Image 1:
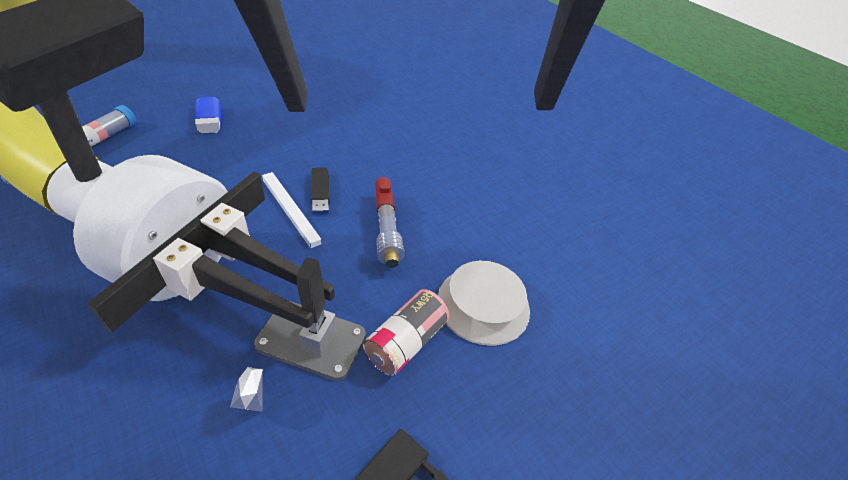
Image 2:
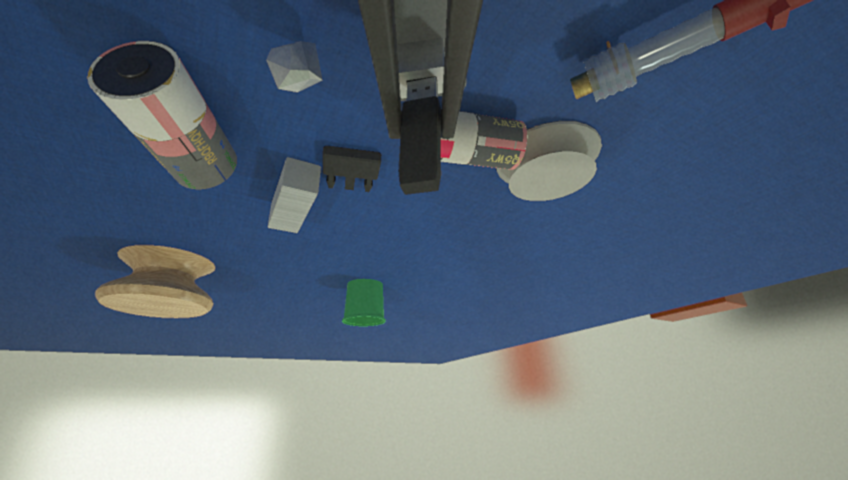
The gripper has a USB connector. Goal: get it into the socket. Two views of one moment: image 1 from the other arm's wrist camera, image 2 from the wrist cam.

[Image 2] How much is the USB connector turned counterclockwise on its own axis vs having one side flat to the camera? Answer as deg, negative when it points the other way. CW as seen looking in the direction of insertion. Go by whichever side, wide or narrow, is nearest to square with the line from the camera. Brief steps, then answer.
Across its leading end, its midline runs from (408,86) to (437,81)
Square to the camera, that would run from (407,83) to (437,84)
So it's rolled about 15° counterclockwise
Answer: 15
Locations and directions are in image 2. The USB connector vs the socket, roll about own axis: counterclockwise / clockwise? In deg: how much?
6° counterclockwise
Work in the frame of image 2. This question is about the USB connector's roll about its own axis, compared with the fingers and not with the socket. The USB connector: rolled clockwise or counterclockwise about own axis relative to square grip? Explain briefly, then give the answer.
Across its leading end, its midline runs from (408,86) to (437,81)
Square in the fingers, that would run from (407,83) to (437,83)
So it's rolled about 14° counterclockwise
Answer: counterclockwise
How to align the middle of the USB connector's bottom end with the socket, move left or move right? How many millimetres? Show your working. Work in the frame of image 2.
Leading end at (422,83), socket at (422,83)
Gap along the axis ≈ 0.5 mm
Pushed straight in, it lands at (422,82)
Its miss has a component of 0.5 px right
Scale that way ≈ 2.44 px/mm
Offset = 0.5 / 2.44 = 0.2 mm
Answer: 0.2 mm left
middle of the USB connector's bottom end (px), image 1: (317,323)
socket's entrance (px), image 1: (317,324)
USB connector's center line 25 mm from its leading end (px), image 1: (312,298)
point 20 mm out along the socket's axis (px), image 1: (315,303)
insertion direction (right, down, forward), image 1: [-0.11, 0.69, 0.71]
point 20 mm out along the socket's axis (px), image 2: (423,120)
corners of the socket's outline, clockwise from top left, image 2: (405,80), (436,75), (438,86), (407,90)
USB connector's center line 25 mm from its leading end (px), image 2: (421,130)
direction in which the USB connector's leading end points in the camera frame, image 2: [0.02, -0.90, 0.44]
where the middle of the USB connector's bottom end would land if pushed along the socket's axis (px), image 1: (317,323)
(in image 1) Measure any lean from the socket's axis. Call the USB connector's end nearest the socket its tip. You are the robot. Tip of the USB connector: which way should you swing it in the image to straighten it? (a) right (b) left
b
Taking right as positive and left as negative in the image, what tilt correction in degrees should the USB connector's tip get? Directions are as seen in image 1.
-3°
